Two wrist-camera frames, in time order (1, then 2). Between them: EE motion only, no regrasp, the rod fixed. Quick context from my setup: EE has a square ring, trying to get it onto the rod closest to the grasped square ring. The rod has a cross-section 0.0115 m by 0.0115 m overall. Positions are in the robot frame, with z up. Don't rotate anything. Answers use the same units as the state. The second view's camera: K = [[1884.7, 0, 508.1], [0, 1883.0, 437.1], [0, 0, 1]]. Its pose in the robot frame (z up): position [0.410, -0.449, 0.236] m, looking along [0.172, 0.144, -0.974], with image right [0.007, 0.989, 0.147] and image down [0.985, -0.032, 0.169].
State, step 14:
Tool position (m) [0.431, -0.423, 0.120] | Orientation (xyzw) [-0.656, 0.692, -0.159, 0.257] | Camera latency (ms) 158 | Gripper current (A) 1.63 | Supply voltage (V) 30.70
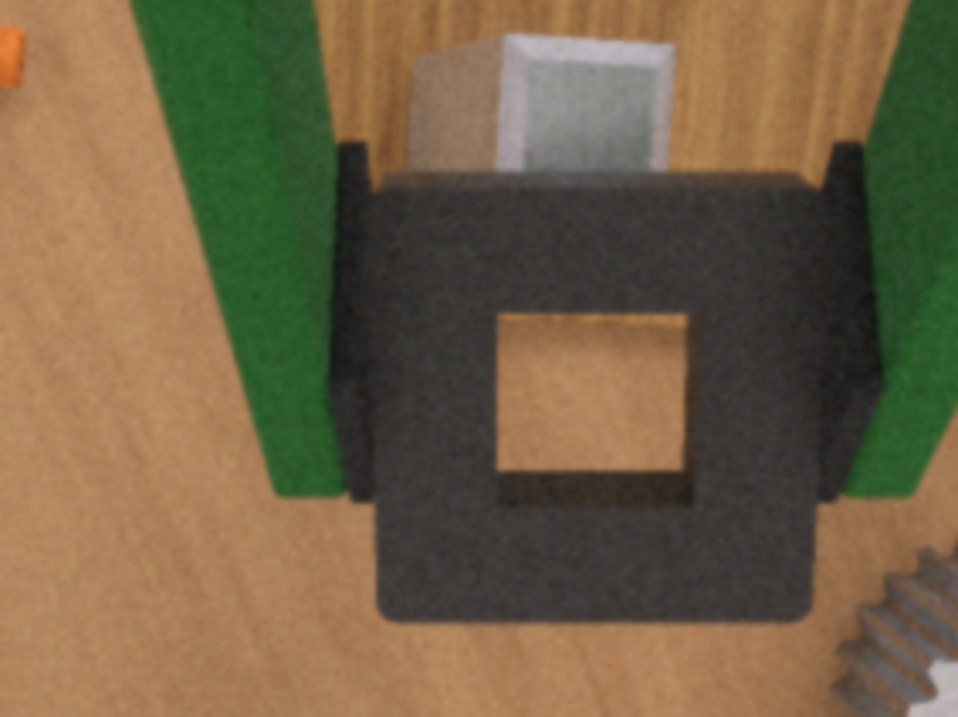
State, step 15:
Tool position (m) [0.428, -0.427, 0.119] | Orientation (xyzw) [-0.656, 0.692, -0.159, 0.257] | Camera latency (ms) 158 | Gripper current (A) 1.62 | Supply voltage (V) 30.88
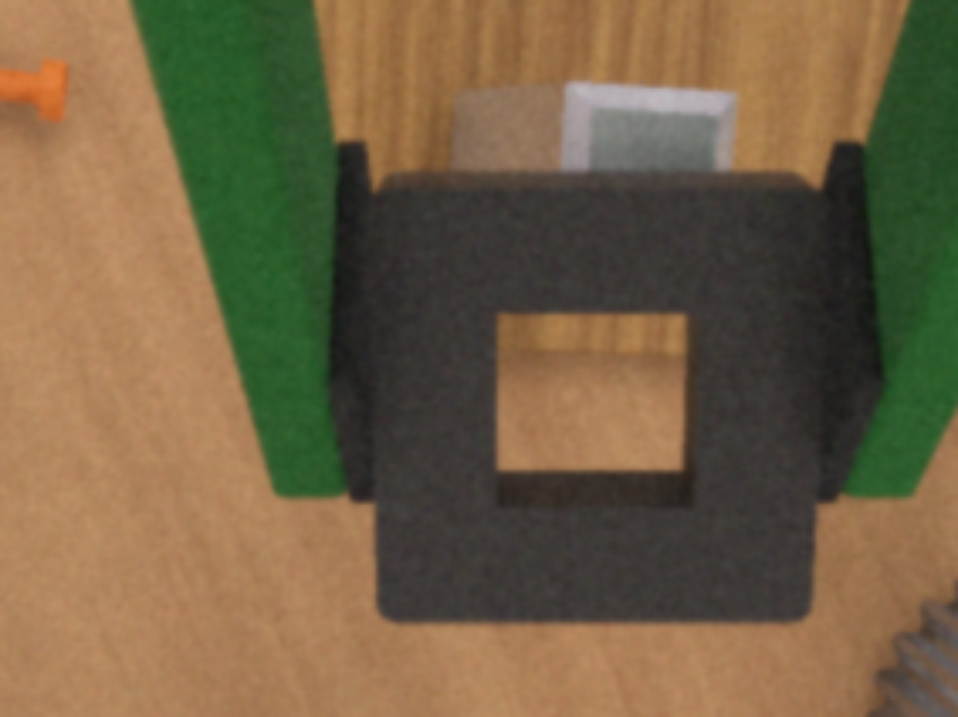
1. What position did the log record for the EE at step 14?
[0.431, -0.423, 0.120]
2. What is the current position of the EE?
[0.428, -0.427, 0.119]
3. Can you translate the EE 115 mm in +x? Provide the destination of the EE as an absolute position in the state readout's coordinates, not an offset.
[0.543, -0.427, 0.119]
